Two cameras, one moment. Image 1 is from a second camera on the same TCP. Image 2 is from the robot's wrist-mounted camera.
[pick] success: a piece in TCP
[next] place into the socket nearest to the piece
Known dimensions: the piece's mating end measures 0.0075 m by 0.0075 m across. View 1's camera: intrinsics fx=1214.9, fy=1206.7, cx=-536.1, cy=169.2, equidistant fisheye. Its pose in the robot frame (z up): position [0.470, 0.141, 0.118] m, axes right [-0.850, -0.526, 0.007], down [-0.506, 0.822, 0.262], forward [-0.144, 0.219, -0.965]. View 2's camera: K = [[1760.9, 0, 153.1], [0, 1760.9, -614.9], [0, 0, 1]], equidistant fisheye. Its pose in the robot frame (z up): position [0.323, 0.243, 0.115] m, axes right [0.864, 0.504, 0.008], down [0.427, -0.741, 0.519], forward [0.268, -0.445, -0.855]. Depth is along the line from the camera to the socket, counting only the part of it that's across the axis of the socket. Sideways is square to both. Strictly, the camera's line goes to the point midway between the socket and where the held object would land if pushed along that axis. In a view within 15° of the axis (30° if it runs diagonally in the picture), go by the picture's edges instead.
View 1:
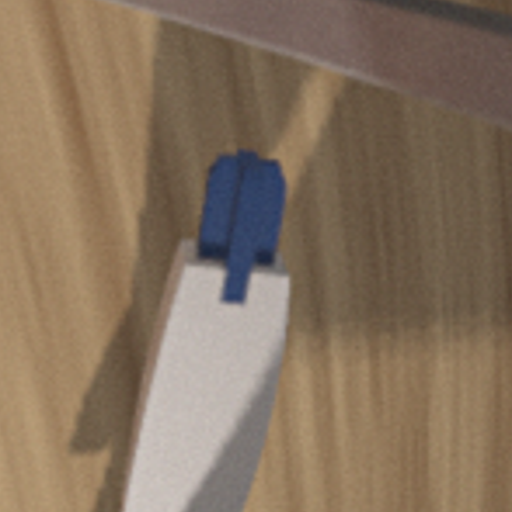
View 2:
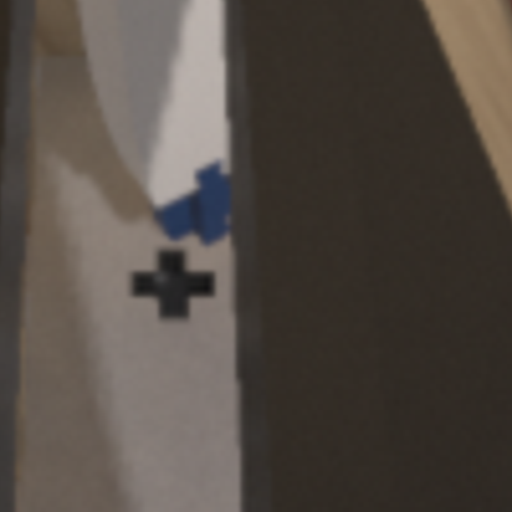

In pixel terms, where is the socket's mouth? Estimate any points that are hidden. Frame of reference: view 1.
(287, 30)
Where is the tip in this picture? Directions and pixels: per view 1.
(250, 159)
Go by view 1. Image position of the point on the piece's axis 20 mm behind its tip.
(214, 358)
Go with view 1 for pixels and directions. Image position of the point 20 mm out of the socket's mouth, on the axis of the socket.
(250, 245)
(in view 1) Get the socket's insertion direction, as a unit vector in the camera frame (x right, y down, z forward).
[0.03, -0.96, -0.26]
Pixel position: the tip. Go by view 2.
(198, 221)
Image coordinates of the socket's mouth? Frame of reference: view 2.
(172, 284)
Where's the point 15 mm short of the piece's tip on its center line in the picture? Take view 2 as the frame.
(186, 121)
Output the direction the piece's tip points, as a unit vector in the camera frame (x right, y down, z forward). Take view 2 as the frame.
[0.09, 0.89, 0.45]
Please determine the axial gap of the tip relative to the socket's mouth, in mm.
12
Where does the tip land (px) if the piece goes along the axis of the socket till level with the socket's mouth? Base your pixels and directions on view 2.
(195, 284)
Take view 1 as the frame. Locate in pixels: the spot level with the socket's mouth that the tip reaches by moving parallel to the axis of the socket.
(270, 28)
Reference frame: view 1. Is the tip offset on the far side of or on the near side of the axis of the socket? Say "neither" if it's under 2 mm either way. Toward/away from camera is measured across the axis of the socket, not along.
neither
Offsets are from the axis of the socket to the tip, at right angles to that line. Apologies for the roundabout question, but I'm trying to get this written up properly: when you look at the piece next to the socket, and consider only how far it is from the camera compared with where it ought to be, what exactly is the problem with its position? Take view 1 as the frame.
It's too close to the camera
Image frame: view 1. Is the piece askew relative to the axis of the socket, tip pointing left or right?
Left
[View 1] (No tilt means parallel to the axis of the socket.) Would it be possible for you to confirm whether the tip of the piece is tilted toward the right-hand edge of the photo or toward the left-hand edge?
It is tilted toward the left-hand edge.
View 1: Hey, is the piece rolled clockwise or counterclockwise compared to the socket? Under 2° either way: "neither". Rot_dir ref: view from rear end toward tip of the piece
Counterclockwise
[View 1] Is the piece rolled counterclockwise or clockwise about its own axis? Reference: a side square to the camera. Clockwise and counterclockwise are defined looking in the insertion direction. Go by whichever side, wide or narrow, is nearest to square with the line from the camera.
Clockwise
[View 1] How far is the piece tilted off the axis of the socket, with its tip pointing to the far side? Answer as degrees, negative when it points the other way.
-7
